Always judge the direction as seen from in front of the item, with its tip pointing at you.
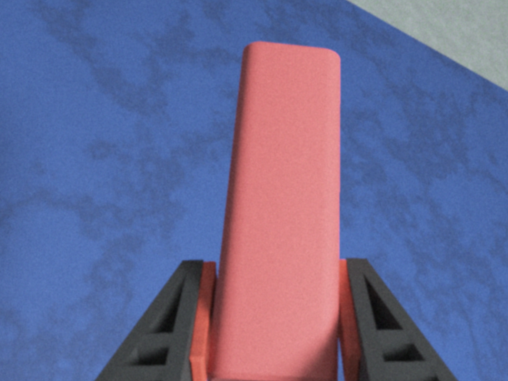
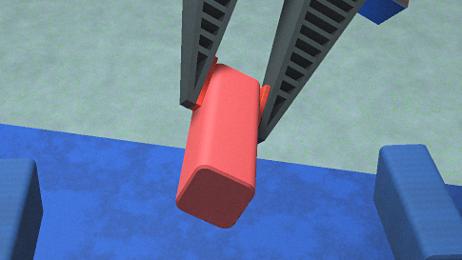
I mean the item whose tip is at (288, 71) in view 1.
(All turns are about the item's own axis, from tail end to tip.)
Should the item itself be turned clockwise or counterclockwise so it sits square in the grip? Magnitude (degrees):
Clockwise, 5°

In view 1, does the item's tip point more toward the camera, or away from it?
Away
